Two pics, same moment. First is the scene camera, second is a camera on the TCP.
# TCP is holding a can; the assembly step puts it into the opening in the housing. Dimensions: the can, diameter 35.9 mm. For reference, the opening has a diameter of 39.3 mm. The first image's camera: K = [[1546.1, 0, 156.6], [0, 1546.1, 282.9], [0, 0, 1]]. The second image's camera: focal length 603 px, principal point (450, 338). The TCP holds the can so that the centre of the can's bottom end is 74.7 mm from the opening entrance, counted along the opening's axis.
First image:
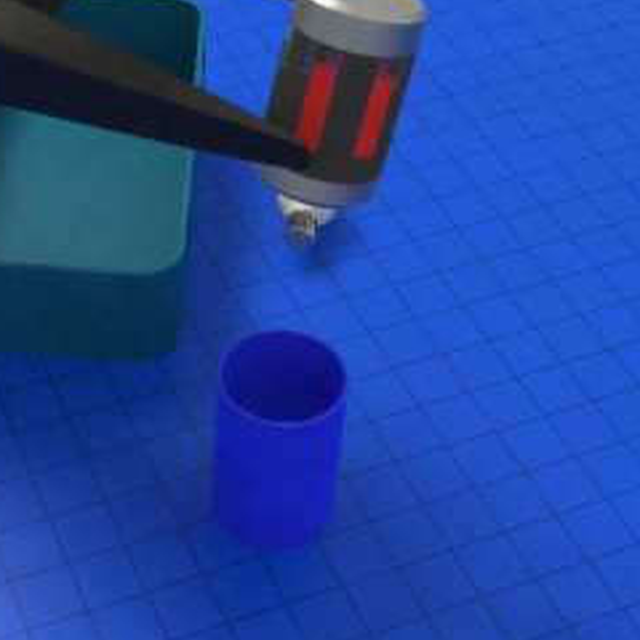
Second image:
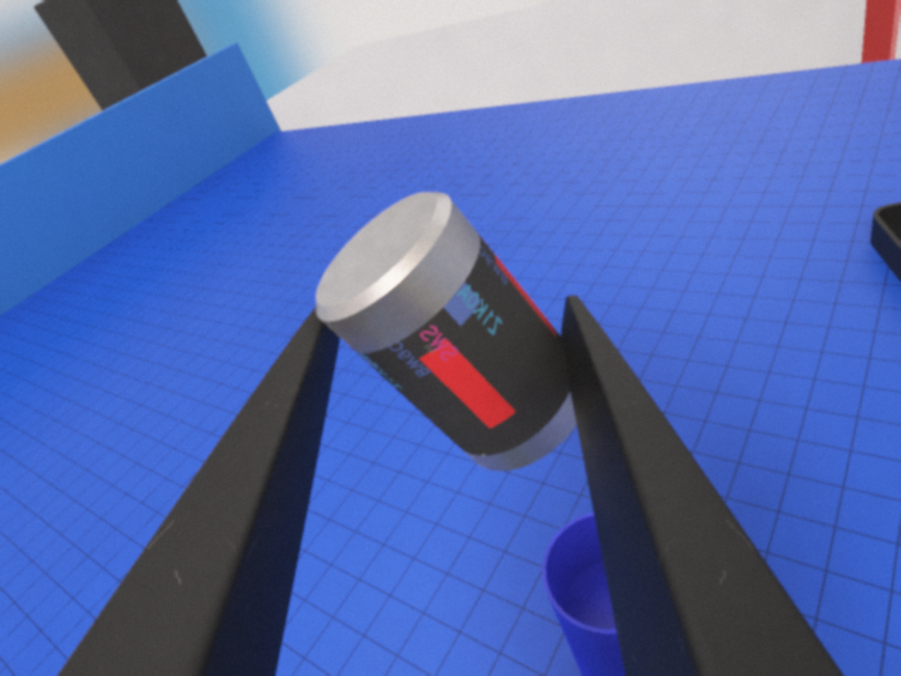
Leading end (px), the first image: (312, 183)
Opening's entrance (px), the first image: (283, 376)
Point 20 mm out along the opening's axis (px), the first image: (287, 332)
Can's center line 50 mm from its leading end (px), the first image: (357, 18)
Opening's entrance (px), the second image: (606, 567)
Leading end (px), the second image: (528, 412)
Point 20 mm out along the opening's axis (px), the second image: (595, 531)
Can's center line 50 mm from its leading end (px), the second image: (398, 273)
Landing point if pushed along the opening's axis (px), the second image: (583, 571)
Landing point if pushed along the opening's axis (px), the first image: (295, 362)

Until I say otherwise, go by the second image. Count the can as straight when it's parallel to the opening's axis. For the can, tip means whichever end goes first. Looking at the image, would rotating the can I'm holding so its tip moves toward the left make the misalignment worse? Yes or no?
No

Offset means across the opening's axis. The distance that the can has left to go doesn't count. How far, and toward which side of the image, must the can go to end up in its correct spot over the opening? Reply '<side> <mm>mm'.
right 7.3mm

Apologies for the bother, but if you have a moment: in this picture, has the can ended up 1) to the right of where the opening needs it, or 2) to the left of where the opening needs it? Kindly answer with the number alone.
2

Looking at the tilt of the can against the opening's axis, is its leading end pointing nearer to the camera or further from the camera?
Nearer

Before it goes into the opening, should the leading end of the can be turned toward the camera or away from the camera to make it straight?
away

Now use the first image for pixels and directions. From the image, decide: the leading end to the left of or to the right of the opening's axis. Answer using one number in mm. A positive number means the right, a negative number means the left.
3.5

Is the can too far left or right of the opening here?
right
